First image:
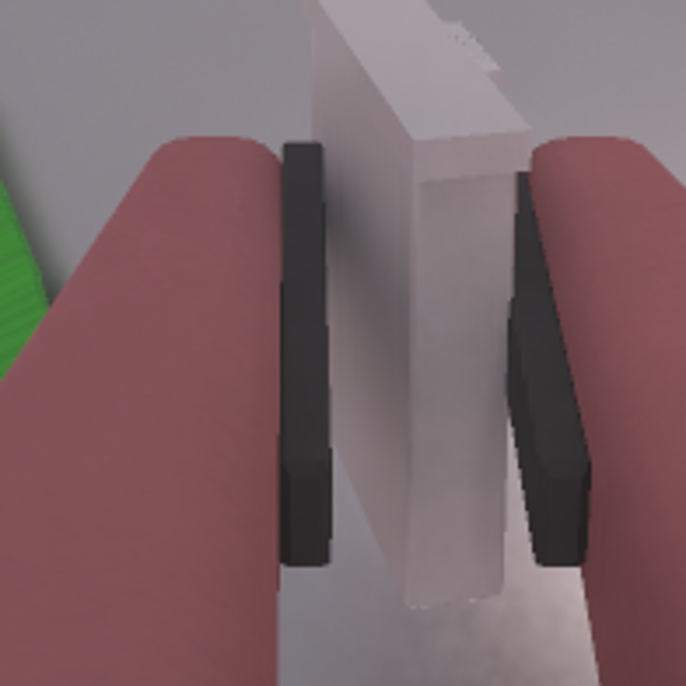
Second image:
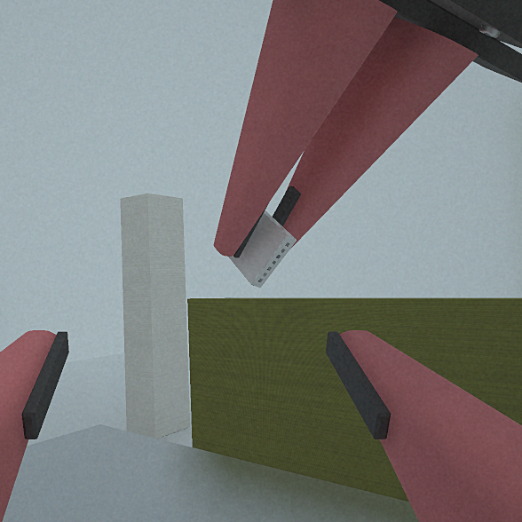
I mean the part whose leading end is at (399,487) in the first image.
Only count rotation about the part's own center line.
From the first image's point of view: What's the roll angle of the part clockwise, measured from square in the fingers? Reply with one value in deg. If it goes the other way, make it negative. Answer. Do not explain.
-13
